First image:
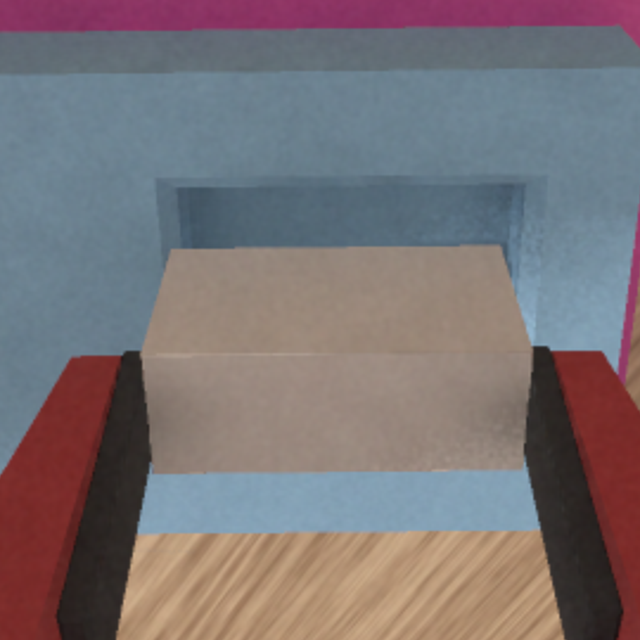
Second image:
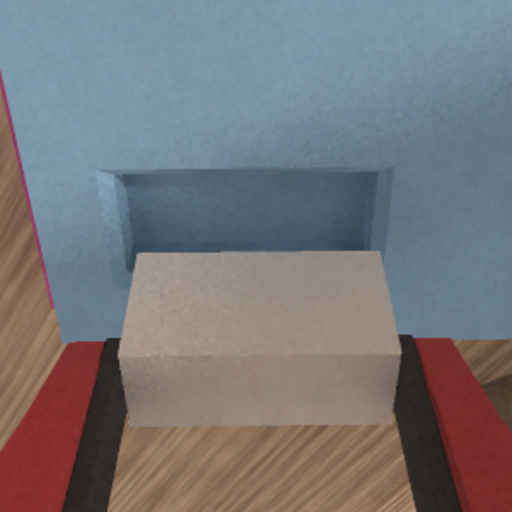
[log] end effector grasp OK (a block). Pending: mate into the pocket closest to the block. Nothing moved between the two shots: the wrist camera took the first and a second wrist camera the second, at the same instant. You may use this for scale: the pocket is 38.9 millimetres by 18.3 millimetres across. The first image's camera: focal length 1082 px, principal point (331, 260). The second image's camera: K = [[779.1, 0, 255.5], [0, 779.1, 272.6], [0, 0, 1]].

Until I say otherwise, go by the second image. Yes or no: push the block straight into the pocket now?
Yes. It's lined up and straight, so guide it straight in.
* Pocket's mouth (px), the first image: (351, 266)
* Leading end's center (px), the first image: (336, 301)
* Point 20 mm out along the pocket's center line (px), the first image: (355, 362)
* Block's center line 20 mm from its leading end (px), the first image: (337, 413)
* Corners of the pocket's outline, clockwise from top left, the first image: (174, 194), (528, 191), (517, 333), (186, 337)
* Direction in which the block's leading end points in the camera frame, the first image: [0.00, -0.46, 0.89]
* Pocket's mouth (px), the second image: (246, 231)
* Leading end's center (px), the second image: (258, 286)
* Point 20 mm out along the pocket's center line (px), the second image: (245, 319)
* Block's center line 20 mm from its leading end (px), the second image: (260, 390)
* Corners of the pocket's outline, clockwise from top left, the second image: (111, 181), (379, 178), (369, 277), (125, 279)
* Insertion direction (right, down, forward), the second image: [0.00, -0.62, 0.78]
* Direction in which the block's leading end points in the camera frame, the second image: [0.00, -0.62, 0.78]
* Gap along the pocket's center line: 11.1 mm
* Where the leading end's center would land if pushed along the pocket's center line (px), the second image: (258, 241)
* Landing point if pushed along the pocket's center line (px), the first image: (335, 252)
